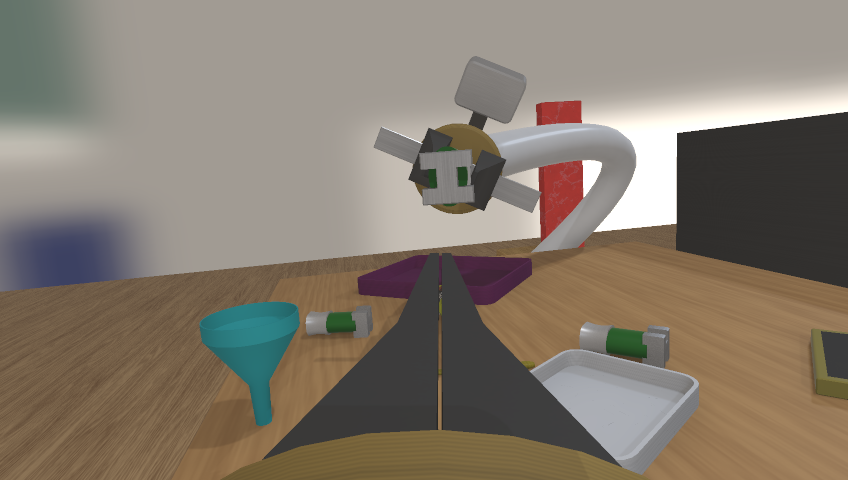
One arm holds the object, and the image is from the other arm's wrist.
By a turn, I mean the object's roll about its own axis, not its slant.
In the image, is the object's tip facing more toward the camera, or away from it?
Toward
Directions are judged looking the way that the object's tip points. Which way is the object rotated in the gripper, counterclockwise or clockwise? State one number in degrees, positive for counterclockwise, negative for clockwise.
-26
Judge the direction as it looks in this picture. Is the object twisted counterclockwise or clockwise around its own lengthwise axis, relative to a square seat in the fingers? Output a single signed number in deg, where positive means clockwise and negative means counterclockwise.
-26
